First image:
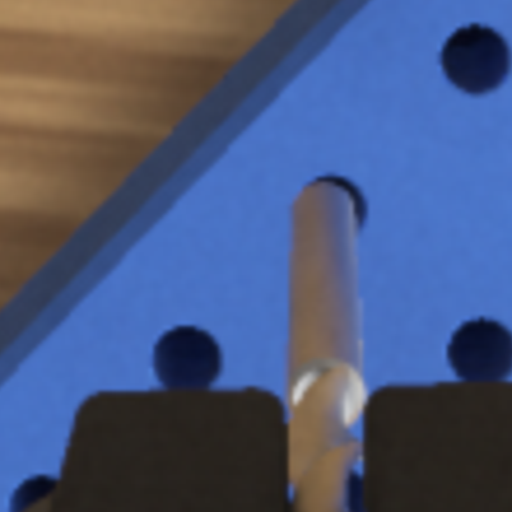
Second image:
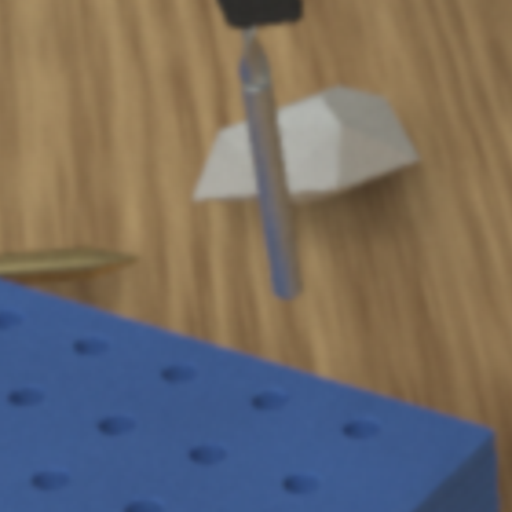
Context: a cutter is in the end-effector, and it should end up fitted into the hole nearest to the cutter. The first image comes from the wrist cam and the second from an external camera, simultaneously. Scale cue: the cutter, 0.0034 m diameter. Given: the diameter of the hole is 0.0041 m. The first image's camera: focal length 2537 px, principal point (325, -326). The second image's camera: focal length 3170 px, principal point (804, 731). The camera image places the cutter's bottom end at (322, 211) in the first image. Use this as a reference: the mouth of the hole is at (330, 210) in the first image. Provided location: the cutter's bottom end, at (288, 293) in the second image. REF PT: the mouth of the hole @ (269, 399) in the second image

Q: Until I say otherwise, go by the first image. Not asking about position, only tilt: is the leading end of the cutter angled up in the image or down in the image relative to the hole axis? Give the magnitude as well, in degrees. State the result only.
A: Up, 3 degrees

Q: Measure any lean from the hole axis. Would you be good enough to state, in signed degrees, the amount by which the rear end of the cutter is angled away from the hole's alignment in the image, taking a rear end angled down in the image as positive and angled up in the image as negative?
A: +3°

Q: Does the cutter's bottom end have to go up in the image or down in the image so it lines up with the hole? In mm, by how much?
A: Down, 3.2 mm

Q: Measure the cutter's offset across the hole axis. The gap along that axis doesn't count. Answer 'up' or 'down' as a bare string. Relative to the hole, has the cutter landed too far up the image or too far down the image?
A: up

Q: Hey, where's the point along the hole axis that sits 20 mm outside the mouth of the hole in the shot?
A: (334, 309)

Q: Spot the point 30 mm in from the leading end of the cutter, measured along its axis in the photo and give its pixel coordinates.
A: (326, 433)

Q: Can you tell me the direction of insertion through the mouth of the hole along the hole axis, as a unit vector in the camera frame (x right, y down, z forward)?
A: [-0.01, -0.04, 1.00]

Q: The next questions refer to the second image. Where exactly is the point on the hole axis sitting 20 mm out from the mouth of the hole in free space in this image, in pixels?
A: (255, 245)

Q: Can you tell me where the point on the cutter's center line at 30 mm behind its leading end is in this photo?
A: (251, 49)

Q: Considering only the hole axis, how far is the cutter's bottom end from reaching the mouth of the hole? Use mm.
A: 13.2 mm

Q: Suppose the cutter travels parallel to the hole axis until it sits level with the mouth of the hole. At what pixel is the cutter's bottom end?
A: (297, 393)

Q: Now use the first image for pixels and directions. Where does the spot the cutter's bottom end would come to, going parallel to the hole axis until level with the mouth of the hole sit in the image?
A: (321, 155)

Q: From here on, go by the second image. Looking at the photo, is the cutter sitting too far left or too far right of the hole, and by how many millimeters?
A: Too far right, 3.2 mm

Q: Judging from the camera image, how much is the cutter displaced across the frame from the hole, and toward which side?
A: 3.2 mm toward the right
